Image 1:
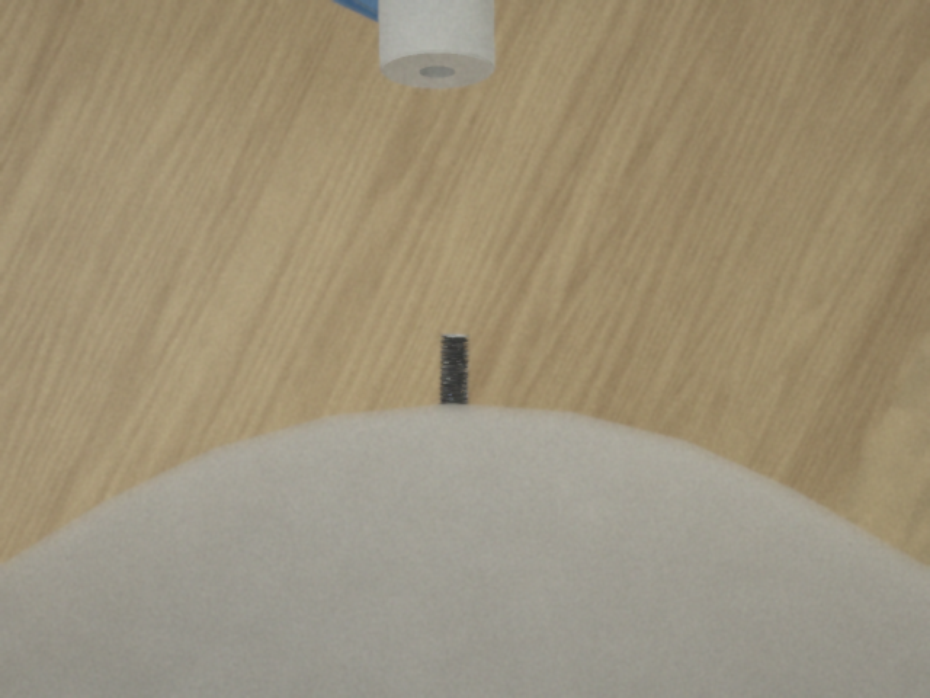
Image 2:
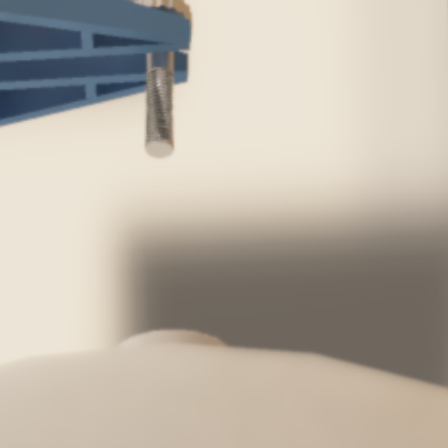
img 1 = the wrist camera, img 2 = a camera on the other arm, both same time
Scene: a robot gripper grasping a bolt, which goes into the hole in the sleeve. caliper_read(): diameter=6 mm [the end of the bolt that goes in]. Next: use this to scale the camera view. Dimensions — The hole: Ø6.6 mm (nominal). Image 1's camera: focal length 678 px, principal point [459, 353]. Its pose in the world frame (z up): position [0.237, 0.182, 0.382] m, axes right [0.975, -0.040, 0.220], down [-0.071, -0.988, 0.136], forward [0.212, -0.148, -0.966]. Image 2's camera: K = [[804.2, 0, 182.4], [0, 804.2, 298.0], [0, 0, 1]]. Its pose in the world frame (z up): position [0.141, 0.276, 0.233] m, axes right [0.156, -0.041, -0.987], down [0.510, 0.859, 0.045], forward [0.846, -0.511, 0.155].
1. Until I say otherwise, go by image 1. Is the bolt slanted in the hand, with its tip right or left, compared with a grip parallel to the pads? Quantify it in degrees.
right, 2°

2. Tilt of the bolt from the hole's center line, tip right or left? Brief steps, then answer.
Tip at [455, 333]
10 mm back along its center line: [453, 388]
If it were straight, that would be at [455, 388]
The difference has a component of 1.8 px left
At about 5.44 px/mm, that's 1.8 / 5.44 = 0.3 mm
Its tail end leans asin(0.3 / 10) = 2° that way, so its tip points right
Answer: right

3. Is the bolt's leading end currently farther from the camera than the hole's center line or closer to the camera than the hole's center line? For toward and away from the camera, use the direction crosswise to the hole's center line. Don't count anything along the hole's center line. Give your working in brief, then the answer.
Image 1: tip at [455, 333], hole at [437, 72]
Image 2: tip at [159, 150], hole at [172, 355]
Let g be the gap along the axis, d the offset away from image 1's camera, and s the offset to the right in image 1
s ≈ 2.6 mm
In image 1 it looks 44.0 mm out along the axis: 0.95 g + 0.3 d = 44.0
In image 2 it looks -2.2 mm across the axis (right is positive): 1.0 d - 0.04 s = -2.2
Solving: g = 47.0 mm, d = -2.1 mm
Answer: closer

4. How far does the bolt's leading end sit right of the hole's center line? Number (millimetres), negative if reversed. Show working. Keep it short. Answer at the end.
Tip at [455, 333], hole at [437, 72]
Gap along the axis ≈ 46.8 mm
Pushed straight in, it lands at [451, 68]
Its miss has a component of 14.4 px right
Scale that way ≈ 5.63 px/mm
Offset = 14.4 / 5.63 = 2.6 mm
Answer: 2.6

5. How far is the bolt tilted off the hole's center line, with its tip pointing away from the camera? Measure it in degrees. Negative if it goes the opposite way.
0
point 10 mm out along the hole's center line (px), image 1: [438, 129]
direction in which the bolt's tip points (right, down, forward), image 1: [0.02, -1.00, -0.09]
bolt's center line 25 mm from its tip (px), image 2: [159, 56]
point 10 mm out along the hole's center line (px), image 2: [171, 304]
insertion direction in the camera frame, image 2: [0.01, 0.88, -0.48]
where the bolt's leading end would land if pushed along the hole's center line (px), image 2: [159, 361]
